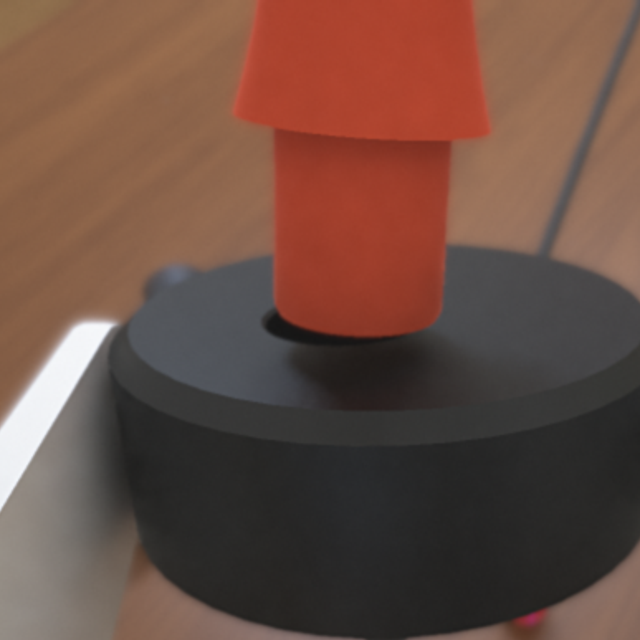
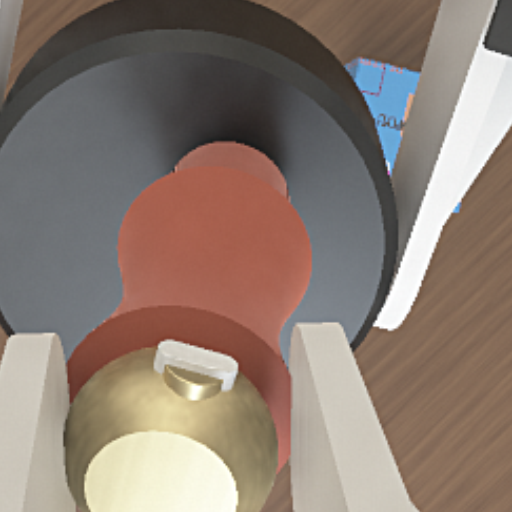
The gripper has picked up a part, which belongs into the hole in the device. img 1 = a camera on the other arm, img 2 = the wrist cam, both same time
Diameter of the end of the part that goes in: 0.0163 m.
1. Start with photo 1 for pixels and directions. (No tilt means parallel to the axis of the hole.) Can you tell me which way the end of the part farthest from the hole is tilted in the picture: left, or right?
Right

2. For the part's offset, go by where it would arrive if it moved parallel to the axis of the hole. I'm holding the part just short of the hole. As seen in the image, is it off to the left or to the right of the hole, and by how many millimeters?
To the right, 2 mm

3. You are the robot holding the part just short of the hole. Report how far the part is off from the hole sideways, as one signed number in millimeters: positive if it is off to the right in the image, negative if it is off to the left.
+2 mm

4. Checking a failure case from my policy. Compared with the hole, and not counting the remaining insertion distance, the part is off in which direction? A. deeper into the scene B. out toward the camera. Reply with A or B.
B

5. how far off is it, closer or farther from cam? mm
closer, 7 mm

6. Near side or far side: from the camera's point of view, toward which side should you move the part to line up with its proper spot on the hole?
Far side
